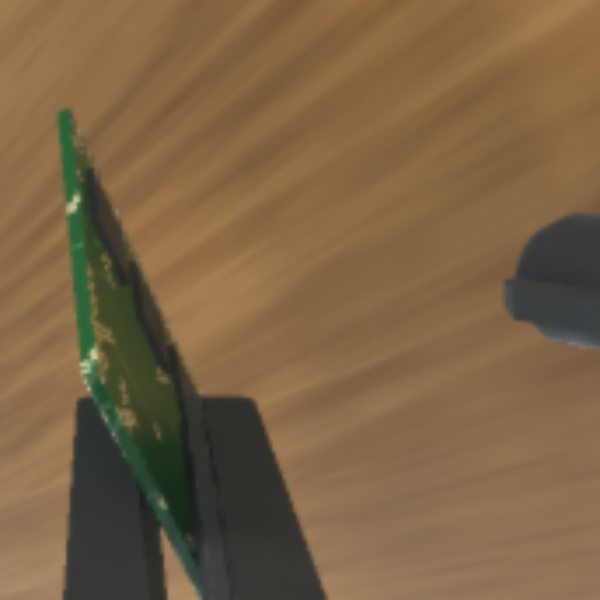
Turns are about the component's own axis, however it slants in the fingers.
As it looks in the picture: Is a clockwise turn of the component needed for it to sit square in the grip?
yes
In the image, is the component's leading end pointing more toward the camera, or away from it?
away
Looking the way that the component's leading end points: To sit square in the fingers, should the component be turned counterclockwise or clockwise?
clockwise
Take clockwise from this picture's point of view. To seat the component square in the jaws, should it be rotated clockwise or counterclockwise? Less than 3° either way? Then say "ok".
clockwise
